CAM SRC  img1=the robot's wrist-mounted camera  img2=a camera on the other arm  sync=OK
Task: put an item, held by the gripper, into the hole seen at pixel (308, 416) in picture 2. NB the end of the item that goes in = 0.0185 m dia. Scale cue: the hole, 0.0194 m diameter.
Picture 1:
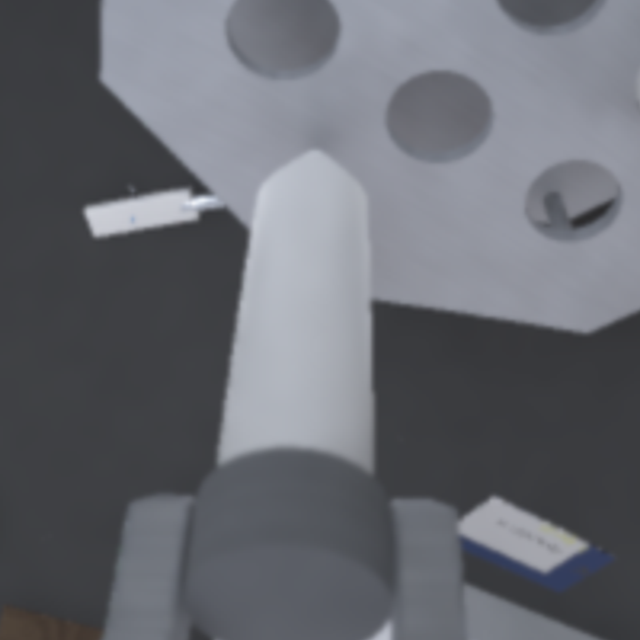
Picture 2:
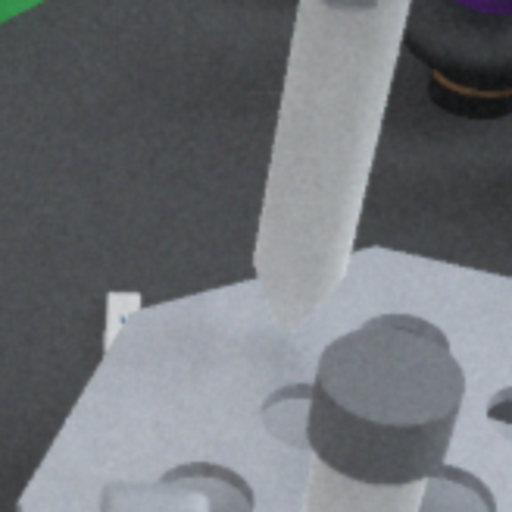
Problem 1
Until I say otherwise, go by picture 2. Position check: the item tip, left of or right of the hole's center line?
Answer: Left

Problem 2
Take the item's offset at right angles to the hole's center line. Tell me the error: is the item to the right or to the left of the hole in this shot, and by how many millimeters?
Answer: To the left, 7.5 millimeters

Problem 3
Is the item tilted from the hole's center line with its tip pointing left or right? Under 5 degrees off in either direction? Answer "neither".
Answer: neither

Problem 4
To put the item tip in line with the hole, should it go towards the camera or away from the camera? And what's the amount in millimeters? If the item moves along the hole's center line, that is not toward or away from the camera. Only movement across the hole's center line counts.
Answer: Towards, 22.2 mm

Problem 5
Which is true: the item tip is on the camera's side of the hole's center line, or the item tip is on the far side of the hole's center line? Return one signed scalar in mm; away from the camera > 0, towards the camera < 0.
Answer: +22.2
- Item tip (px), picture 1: (315,161)
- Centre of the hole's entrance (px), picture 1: (439,118)
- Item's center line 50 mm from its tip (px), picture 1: (303,338)
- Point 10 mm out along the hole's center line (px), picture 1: (444,145)
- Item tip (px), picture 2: (286,327)
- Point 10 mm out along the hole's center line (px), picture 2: (315,379)
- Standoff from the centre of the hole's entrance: 3.6 mm
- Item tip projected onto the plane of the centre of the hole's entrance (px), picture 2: (284,340)
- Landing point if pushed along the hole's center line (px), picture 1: (315,151)

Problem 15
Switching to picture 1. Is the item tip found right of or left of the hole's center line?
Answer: Left

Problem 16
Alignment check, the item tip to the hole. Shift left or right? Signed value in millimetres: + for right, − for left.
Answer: +22.6
